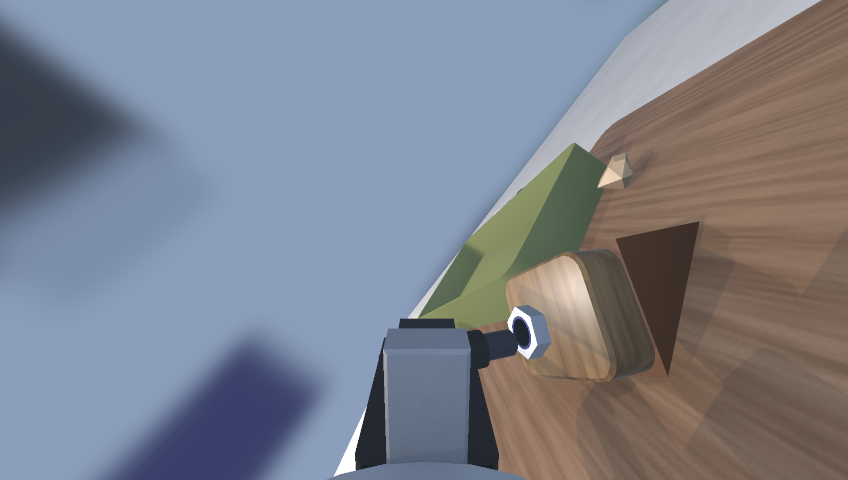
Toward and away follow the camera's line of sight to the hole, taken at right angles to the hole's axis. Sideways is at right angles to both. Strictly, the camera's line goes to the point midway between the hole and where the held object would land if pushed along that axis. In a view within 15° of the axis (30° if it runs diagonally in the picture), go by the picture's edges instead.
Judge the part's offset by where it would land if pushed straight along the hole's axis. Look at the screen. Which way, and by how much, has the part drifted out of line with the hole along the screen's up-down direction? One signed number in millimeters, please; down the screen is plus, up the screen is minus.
+3 mm
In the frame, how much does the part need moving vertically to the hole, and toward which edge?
3 mm, toward the top edge
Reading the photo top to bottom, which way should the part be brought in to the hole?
Toward the top
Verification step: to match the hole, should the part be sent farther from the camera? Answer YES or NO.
NO
